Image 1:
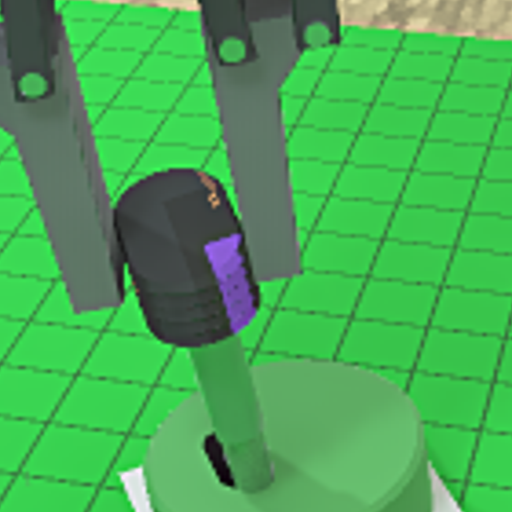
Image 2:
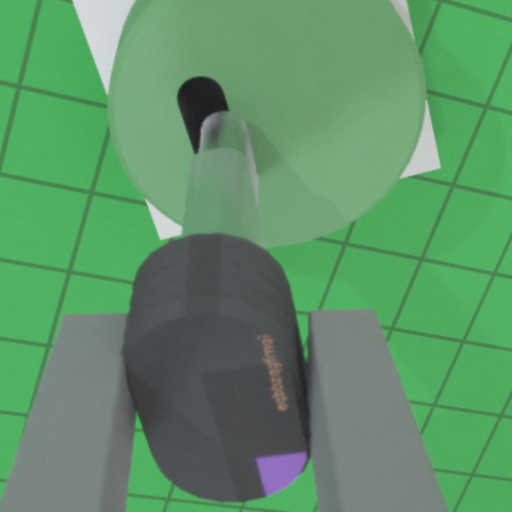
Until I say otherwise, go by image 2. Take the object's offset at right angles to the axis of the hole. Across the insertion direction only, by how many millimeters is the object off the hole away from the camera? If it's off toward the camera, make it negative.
+5.4 mm
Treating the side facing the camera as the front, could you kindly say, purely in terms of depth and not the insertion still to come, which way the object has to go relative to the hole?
Toward the front
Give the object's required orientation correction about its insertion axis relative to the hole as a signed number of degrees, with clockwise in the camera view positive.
-5°
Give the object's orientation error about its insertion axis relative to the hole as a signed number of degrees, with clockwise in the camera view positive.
5°
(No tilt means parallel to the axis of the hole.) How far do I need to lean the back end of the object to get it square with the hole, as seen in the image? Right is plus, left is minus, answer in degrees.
3°
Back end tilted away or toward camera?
away
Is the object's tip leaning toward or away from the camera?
It's leaning toward the camera.
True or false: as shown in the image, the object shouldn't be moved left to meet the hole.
False
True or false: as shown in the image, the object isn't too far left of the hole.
True
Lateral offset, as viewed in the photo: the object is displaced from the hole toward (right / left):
Right
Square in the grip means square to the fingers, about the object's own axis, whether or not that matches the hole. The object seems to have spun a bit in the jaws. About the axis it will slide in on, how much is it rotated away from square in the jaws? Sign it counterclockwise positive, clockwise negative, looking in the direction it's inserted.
11°
